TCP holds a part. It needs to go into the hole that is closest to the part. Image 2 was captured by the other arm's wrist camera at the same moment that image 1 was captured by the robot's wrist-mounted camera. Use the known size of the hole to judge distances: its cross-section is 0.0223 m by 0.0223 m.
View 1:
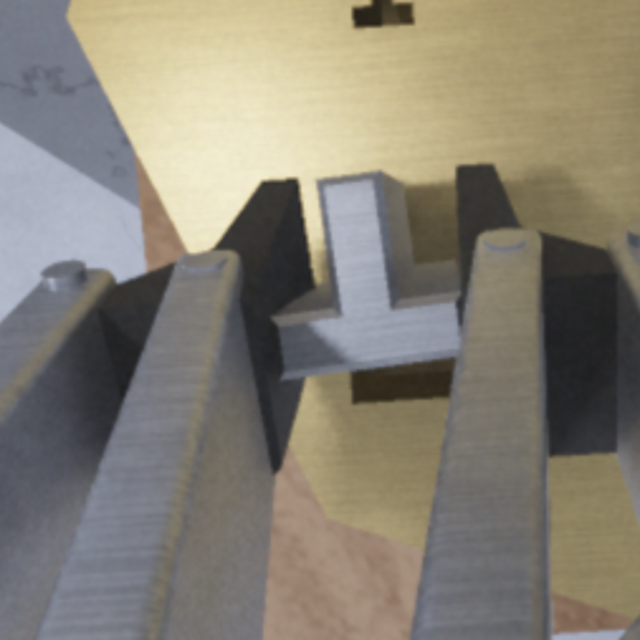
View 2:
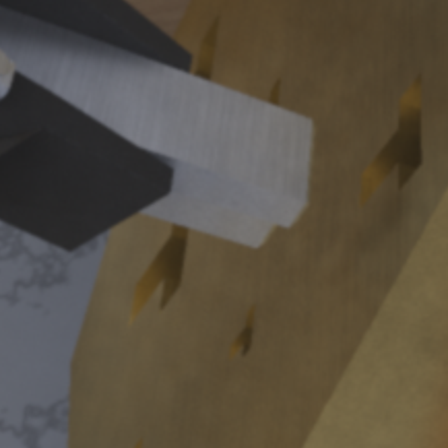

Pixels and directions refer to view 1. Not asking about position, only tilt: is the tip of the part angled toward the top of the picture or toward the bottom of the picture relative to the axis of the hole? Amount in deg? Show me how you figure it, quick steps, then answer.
Tip at [391, 246]
50 mm back along its center line: [368, 265]
If it were straight, that would be at [357, 273]
The difference has a component of 8.1 px toward the top of the picture
At about 8.39 px/mm, that's 8.1 / 8.39 = 1.0 mm
Its rear end leans asin(1.0 / 50) = 1° that way, so its tip points toward the bottom of the picture
Answer: 1° down

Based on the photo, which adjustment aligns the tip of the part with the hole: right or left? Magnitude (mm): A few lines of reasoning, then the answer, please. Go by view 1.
Tip at [391, 246], hole at [407, 340]
Gap along the axis ≈ 10.4 mm
Pushed straight in, it lands at [395, 243]
Its miss has a component of 11.8 px left
Scale that way ≈ 5.45 px/mm
Offset = 11.8 / 5.45 = 2.2 mm
Answer: 2.2 mm right

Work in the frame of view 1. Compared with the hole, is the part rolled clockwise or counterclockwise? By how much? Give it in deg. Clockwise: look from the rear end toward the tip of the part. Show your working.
Across its tip, its midline runs from [383, 191] to [398, 302]
Matched to the hole, that would run from [386, 191] to [395, 302]
So it's rolled about 4° counterclockwise
Answer: 4° counterclockwise

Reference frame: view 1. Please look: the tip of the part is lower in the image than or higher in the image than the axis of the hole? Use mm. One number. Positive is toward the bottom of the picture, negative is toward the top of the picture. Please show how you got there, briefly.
Tip at [391, 246], hole at [407, 340]
Gap along the axis ≈ 10.4 mm
Pushed straight in, it lands at [395, 243]
Its miss has a component of 97.4 px toward the top of the picture
Scale that way ≈ 5.43 px/mm
Offset = 97.4 / 5.43 = 17.9 mm
Answer: -17.9
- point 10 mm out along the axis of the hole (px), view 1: [404, 350]
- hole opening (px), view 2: [390, 155]
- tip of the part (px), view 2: [288, 199]
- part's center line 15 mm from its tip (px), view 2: [204, 171]
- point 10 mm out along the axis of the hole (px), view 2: [337, 136]
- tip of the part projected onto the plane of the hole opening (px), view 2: [343, 216]
